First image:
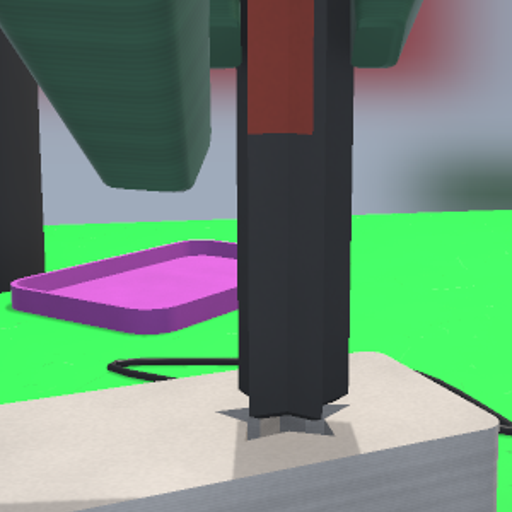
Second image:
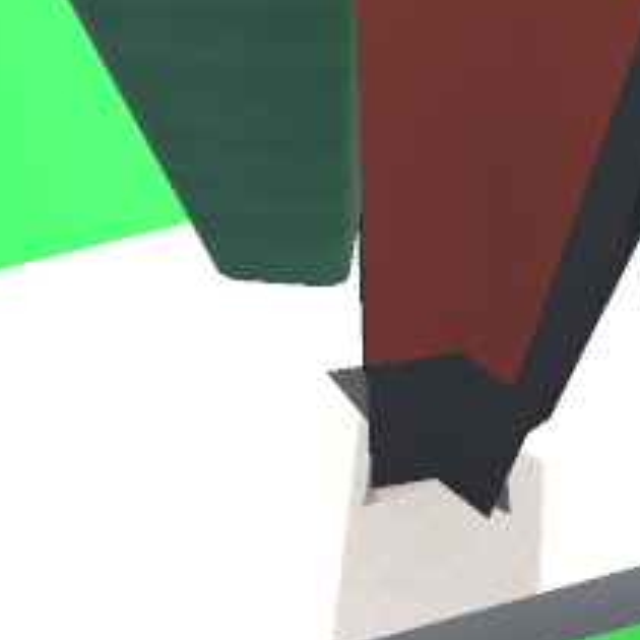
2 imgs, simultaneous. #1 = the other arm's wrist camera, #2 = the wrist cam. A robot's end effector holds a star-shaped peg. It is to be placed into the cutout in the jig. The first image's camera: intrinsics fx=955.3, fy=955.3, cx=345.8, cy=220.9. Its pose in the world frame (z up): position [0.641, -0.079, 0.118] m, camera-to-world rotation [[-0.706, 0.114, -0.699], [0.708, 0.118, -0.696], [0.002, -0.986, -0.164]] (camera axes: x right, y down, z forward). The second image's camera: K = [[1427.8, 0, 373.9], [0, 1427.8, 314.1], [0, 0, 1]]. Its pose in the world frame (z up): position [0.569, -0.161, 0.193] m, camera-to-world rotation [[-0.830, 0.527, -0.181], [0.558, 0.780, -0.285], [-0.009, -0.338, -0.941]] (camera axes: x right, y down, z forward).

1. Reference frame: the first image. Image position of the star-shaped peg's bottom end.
[291, 405]
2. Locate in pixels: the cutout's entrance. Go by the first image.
[285, 416]
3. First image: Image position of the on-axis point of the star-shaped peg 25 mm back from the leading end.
[291, 252]
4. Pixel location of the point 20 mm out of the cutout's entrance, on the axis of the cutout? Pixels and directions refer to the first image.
[284, 295]
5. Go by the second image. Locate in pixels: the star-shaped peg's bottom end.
[448, 427]
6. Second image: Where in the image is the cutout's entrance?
[439, 413]
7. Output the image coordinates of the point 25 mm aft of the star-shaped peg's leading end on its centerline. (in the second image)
[463, 355]
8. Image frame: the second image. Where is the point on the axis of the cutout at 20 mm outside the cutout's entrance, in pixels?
[448, 346]
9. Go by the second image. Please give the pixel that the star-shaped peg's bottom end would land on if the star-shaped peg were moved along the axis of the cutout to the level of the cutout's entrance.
[447, 435]
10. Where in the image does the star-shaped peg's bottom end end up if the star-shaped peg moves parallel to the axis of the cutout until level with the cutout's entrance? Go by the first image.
[291, 420]
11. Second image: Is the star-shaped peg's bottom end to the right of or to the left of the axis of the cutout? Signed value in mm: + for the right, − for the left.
1.0
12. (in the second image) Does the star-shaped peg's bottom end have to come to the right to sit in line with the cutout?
no
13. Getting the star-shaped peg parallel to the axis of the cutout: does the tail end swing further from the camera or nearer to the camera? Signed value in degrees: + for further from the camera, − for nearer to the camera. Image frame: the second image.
2
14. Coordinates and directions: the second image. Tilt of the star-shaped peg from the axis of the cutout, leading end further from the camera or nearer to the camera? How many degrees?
2 deg further
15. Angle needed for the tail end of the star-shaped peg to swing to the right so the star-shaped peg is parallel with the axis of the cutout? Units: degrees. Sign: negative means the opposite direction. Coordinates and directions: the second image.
-1
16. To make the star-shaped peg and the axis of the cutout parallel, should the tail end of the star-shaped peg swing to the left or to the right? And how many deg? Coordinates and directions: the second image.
1 deg left
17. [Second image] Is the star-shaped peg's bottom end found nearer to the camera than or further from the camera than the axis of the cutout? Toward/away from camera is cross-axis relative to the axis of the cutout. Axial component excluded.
nearer
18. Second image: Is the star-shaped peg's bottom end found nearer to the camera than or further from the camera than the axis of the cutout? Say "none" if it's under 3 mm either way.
none
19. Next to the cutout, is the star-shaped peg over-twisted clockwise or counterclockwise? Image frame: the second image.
clockwise
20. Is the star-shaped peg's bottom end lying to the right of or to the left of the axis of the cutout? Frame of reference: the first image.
right
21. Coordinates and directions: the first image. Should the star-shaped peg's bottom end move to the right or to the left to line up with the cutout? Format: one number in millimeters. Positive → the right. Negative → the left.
-1.0
